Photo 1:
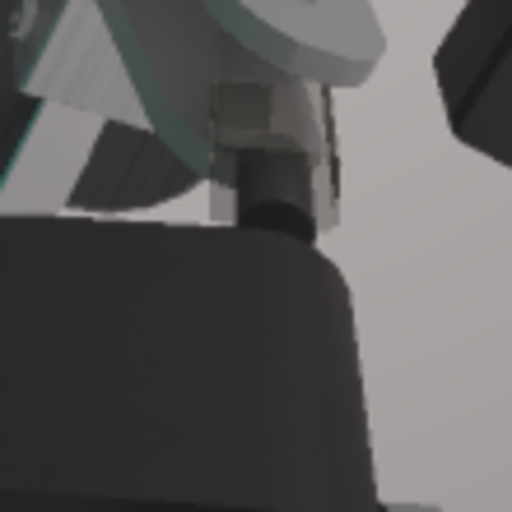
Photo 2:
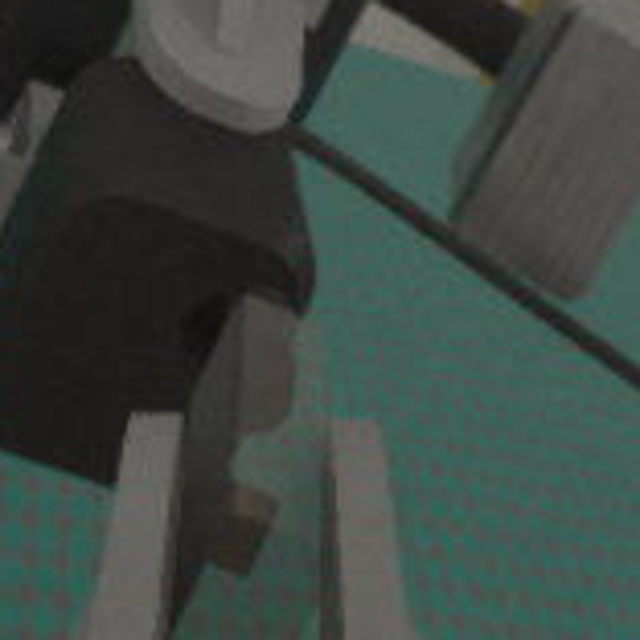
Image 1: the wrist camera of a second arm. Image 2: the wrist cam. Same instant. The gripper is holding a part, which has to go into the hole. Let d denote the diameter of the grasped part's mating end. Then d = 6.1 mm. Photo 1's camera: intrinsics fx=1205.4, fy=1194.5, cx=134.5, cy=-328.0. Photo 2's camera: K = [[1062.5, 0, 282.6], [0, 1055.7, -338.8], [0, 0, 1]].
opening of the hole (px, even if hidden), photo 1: (195, 288)
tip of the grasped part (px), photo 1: (275, 234)
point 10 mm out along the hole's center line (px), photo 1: (197, 187)
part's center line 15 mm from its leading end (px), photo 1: (271, 124)
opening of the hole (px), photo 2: (218, 333)
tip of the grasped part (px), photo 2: (256, 320)
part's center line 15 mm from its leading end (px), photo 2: (252, 460)
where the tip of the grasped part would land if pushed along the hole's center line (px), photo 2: (251, 277)
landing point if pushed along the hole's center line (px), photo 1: (278, 289)
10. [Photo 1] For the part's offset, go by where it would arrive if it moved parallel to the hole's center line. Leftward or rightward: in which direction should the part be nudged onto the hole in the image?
Leftward
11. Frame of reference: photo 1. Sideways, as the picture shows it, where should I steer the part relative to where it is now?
Further left
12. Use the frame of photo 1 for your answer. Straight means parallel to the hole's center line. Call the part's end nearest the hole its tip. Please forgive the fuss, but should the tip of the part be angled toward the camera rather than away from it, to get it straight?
No
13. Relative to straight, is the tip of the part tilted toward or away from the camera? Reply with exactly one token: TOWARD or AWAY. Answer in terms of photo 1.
TOWARD
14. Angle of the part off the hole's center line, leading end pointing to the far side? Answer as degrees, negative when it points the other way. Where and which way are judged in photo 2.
5
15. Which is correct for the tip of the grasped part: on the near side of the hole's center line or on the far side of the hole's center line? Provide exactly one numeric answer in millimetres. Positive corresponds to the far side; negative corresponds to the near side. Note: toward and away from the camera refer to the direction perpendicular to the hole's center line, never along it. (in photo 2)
-4.9
